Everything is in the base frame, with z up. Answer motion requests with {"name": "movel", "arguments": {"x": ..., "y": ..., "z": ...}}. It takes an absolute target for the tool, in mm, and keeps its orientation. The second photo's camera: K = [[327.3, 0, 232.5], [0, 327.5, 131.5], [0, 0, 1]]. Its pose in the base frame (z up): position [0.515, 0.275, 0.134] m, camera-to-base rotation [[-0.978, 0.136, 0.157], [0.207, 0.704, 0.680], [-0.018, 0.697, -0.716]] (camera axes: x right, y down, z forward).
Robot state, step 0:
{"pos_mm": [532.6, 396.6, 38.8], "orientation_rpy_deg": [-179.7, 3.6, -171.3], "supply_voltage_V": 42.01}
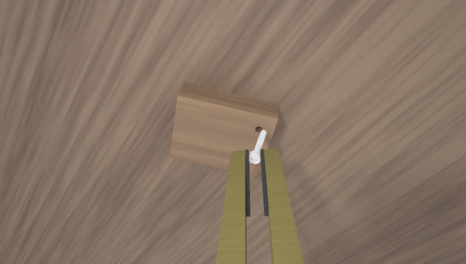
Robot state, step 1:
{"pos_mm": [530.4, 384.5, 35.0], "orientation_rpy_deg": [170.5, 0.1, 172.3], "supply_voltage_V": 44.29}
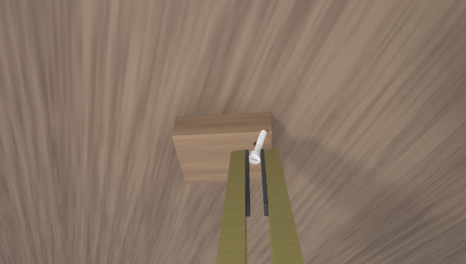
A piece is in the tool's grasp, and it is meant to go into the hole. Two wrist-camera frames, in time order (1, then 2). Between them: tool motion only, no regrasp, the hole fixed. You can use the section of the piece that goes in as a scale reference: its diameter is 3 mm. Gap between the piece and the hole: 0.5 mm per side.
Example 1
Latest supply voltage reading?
44.29 V

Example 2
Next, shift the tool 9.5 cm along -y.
{"name": "movel", "arguments": {"x": 530.4, "y": 289.5, "z": 35.0}}

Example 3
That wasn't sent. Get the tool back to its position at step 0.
{"name": "movel", "arguments": {"x": 532.6, "y": 396.6, "z": 38.8}}
